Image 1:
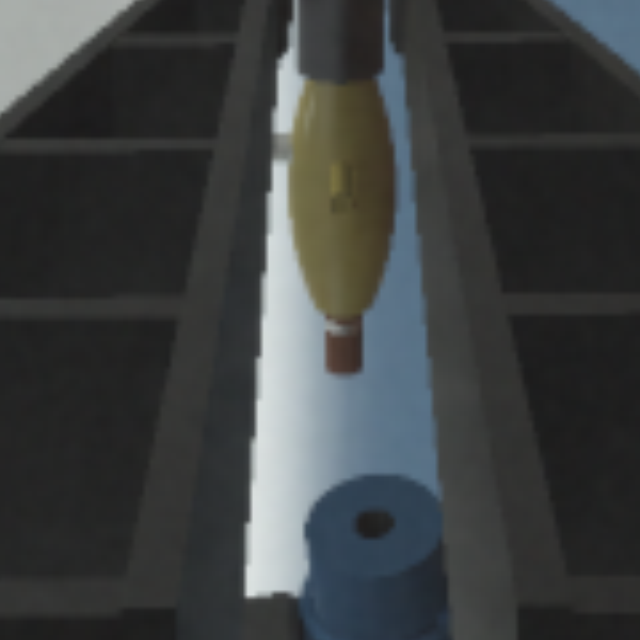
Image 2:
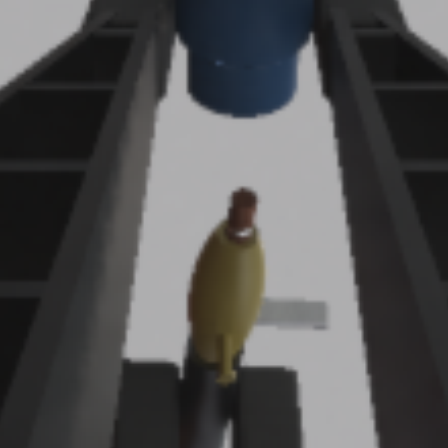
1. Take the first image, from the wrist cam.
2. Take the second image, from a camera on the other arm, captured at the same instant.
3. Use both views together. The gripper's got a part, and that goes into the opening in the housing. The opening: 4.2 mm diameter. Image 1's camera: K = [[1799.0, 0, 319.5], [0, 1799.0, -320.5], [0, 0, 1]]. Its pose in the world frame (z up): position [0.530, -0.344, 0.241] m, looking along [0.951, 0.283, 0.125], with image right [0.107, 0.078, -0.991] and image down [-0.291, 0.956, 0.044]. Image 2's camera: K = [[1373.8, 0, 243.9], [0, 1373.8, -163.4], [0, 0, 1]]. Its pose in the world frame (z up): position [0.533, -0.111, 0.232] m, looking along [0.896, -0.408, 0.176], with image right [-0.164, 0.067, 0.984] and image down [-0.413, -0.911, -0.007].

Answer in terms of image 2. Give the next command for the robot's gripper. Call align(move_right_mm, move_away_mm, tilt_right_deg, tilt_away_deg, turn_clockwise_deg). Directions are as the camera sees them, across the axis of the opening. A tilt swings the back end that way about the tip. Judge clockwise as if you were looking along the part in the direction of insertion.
align(-0.9, -0.4, 7, -7, 0)

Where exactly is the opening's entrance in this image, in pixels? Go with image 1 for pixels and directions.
[374, 523]

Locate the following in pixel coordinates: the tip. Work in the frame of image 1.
[344, 367]

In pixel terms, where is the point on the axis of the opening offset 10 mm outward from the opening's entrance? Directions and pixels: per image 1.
[363, 440]

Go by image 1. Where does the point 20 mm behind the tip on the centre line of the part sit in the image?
[341, 173]

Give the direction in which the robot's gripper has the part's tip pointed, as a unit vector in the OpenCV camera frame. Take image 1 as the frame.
[0.01, 0.99, 0.15]

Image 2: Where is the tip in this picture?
[244, 197]

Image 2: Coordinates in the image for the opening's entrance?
[241, 84]

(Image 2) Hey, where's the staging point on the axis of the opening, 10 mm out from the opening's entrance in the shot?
[239, 148]

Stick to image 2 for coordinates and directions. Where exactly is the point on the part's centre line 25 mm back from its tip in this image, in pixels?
[220, 320]

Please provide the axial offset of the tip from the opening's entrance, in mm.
18.4

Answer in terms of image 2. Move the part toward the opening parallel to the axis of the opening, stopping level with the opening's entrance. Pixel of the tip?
[248, 83]

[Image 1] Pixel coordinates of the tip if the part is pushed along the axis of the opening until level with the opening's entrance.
[364, 522]
